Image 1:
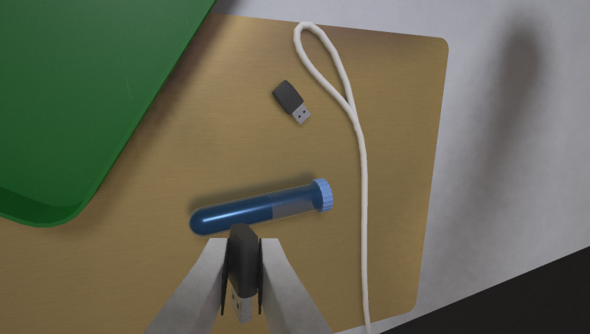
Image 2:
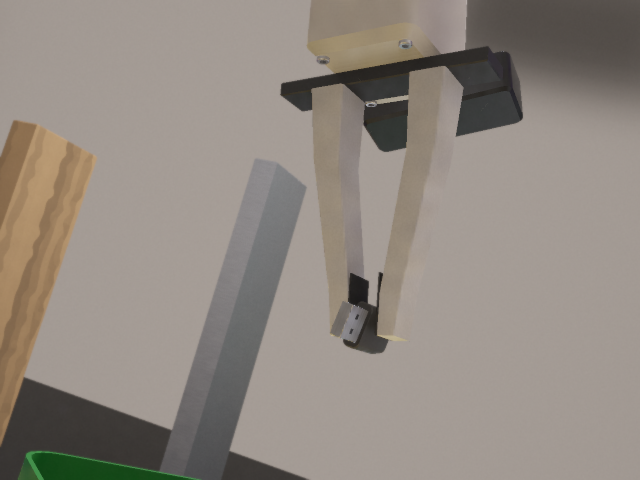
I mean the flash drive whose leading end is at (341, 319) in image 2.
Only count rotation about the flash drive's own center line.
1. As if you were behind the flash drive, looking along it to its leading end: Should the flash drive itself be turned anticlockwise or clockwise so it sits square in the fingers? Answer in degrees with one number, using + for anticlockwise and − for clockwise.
-21
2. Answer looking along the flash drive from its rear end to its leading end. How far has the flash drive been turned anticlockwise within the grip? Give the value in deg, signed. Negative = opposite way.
21
